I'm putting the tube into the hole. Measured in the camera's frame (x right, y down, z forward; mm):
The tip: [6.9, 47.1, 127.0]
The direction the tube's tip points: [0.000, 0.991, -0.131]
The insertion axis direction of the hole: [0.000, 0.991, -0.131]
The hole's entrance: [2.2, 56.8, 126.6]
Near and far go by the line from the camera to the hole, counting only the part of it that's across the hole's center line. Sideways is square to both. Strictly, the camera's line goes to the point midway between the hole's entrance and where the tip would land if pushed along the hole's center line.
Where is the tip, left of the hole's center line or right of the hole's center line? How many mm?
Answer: right, 4.8 mm
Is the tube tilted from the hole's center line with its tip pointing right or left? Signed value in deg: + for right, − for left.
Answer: 0
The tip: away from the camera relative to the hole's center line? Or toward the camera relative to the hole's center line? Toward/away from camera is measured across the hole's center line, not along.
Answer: toward
